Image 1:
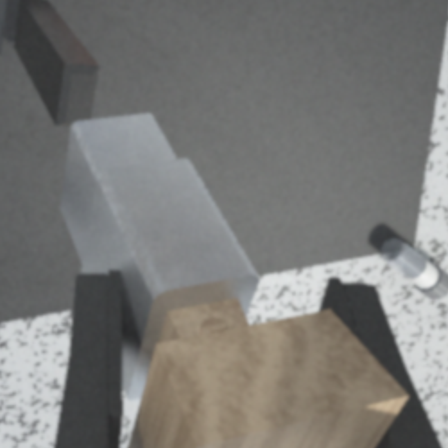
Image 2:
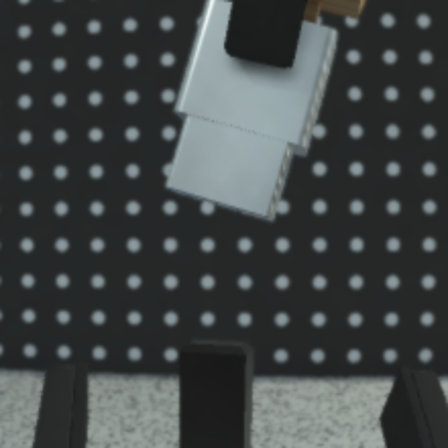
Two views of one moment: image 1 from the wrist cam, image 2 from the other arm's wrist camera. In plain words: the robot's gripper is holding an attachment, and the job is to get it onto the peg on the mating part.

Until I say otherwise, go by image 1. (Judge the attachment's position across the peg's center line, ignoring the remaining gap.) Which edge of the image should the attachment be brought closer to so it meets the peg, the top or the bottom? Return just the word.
top

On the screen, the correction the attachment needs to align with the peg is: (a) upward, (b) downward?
(a) upward

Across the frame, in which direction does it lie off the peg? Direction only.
left

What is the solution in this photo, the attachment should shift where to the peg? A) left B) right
B

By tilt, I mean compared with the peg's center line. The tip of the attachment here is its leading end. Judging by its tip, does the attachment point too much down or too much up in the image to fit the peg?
up

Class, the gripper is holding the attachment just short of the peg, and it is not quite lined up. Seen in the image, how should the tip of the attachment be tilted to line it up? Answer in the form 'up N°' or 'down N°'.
down 17°

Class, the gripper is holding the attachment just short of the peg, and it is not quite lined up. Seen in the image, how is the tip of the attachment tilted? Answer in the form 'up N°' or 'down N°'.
up 17°

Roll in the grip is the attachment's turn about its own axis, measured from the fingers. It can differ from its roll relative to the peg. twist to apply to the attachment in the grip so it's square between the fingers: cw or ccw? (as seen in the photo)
ccw

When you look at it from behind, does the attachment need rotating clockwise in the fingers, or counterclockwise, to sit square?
counterclockwise

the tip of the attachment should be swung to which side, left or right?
right

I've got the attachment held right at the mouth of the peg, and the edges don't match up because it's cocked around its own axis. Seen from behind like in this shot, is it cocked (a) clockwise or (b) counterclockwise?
b
